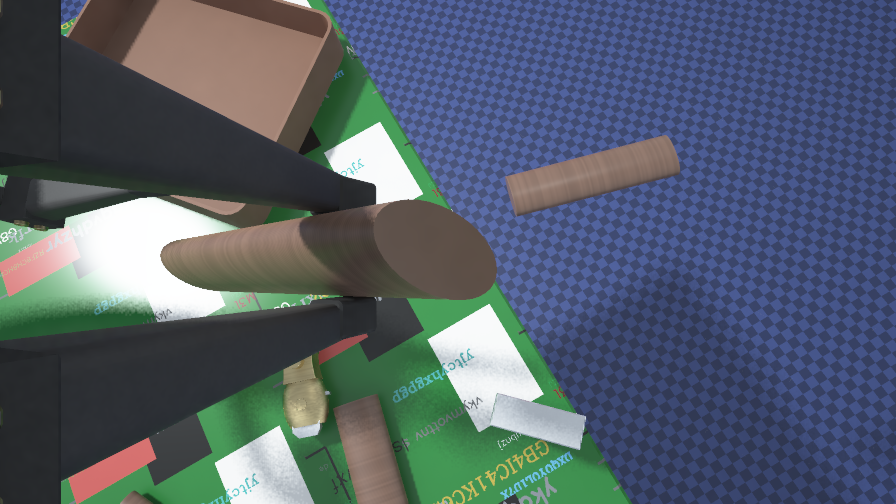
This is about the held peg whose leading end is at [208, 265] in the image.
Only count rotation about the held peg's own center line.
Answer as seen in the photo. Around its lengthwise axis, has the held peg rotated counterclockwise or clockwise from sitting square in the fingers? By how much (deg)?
clockwise, 18 degrees
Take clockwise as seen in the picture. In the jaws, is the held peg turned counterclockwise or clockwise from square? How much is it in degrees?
clockwise, 18 degrees
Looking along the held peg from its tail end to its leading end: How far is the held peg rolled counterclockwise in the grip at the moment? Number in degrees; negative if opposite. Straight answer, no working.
-18
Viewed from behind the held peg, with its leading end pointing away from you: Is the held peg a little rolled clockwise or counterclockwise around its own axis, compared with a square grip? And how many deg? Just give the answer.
clockwise, 18 degrees
